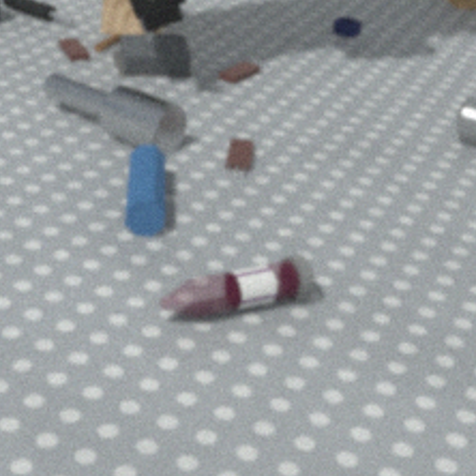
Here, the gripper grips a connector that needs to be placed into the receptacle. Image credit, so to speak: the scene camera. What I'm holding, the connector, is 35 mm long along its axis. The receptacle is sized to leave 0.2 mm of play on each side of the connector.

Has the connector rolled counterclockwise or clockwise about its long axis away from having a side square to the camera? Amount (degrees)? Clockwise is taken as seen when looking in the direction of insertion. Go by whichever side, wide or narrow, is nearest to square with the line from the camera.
Hard to tell from this view: probably between 21.0° clockwise and 42.0° counterclockwise. A closer look or another angle would help.

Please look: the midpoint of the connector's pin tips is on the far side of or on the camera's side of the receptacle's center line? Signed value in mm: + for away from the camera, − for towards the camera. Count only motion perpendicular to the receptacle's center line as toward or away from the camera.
-4

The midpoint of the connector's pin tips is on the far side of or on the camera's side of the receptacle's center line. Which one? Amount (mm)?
Camera's side, 4 mm

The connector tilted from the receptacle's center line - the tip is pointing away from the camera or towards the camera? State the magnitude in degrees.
Hard to tell from this view: somewhere between 36.0° towards and 7.0° away. I'd look again from closer, or from another side.

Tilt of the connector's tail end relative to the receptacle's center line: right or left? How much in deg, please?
Can't tell exactly from this view: probably between 14.0° left and 29.0° right. A closer look or another angle would help.

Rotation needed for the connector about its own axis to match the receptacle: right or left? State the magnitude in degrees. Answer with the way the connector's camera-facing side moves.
Hard to tell from this view: somewhere between 45.0° left and 18.0° right. A closer look or another angle would help.
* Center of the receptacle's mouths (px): (146,45)
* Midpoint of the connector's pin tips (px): (147,38)
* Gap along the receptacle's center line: 8 mm
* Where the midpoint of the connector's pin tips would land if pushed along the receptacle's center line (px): (145,49)
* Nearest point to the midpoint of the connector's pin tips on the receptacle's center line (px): (147,34)
